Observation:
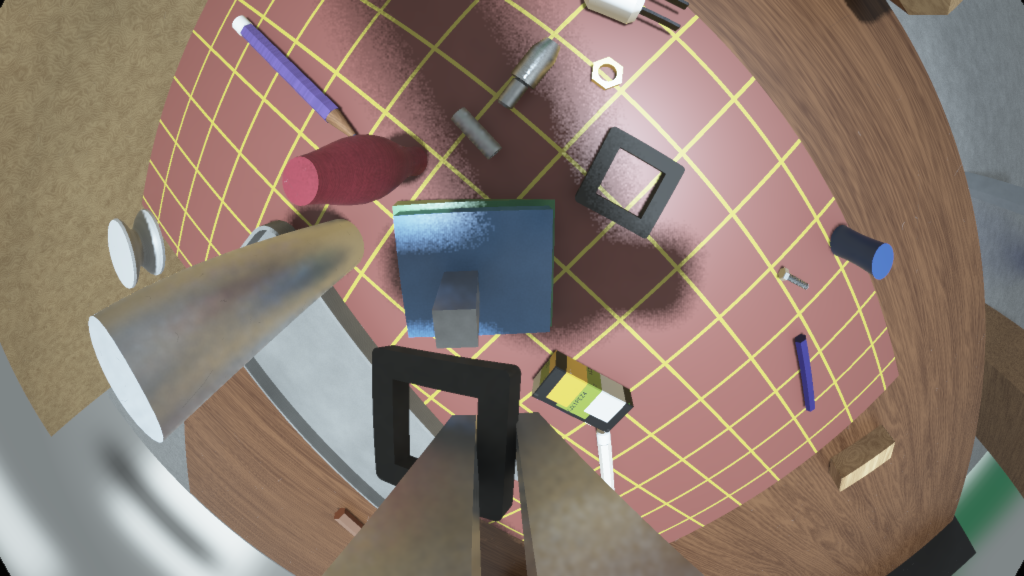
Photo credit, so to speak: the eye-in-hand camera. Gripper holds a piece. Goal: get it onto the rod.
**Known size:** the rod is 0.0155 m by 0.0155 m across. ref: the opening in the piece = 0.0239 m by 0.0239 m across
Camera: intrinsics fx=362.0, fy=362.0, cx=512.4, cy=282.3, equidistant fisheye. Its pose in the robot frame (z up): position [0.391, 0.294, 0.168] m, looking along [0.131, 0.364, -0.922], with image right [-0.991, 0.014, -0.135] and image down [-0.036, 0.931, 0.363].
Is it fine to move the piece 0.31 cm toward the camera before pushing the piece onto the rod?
Not yet. Swing the piece's tail end 29° right and 19° away from the camera, pivoting on its leading end. Then make that move, and slide it straight on.
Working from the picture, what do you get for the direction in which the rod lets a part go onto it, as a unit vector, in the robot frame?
[0.20, 0.00, -0.98]
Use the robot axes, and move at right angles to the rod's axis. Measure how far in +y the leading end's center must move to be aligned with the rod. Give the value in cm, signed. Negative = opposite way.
-0.33
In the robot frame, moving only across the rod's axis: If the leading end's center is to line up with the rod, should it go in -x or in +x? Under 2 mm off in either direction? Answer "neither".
neither
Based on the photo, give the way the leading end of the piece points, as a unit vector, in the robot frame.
[-0.25, 0.38, -0.89]
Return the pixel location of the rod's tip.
(455, 329)
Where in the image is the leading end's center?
(446, 427)
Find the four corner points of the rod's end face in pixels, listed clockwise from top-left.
(431, 310), (475, 309), (478, 347), (436, 348)
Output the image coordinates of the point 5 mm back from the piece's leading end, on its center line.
(436, 433)
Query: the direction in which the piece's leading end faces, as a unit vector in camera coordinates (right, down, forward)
[0.37, 0.04, 0.93]
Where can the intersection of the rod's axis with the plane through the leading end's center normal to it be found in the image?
(443, 417)
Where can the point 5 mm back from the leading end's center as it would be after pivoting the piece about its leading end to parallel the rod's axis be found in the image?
(445, 440)
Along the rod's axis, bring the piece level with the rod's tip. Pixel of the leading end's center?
(457, 337)
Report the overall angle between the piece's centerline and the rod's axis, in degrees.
35°
